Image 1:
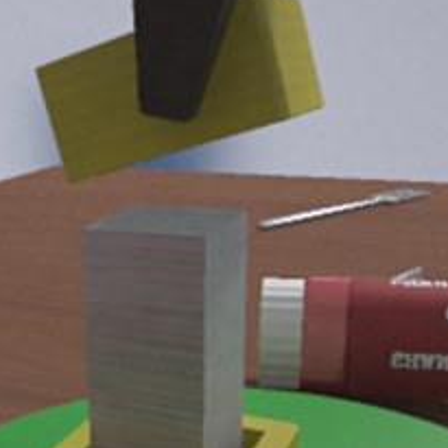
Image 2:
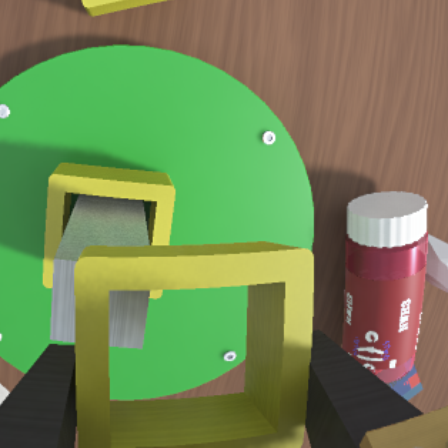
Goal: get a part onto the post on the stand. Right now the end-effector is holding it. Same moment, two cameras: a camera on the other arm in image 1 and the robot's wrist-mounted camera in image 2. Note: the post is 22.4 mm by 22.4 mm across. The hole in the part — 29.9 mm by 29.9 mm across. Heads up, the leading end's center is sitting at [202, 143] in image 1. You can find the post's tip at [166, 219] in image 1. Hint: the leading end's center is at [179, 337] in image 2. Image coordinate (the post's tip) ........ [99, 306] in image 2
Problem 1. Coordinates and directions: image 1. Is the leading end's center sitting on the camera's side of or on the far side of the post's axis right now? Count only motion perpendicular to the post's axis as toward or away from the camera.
far side

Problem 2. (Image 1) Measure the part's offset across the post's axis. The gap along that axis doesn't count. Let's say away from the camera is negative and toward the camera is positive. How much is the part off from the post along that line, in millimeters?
-16.2 mm

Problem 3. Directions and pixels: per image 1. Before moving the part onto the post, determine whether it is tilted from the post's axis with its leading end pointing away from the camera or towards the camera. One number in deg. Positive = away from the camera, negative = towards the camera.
-7

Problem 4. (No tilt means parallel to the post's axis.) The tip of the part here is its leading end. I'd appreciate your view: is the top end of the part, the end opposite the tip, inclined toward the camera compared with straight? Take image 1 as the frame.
No

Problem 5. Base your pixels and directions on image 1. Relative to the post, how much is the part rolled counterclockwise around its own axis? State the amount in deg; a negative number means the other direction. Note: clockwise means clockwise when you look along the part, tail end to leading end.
5

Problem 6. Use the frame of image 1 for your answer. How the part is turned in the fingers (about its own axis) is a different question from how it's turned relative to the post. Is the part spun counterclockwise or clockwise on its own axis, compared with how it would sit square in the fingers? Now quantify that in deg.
1° clockwise

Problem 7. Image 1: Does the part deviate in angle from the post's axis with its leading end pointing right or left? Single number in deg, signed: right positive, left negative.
15

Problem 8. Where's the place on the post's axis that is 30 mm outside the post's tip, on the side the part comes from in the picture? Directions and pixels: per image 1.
[165, 40]

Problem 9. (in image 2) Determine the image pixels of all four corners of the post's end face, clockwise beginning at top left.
[53, 258], [153, 268], [142, 348], [50, 339]

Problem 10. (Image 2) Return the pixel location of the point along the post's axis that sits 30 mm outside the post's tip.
[91, 386]

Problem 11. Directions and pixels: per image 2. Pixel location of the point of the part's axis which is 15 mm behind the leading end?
[192, 360]

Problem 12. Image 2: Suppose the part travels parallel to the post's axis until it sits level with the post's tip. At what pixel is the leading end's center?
[173, 312]

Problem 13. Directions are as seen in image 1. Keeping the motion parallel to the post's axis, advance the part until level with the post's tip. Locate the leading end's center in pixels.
[201, 200]

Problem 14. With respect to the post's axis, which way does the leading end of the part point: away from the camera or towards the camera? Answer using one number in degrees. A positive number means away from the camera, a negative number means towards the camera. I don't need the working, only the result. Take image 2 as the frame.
16

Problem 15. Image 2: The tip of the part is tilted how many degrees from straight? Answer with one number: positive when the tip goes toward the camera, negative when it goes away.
-16°
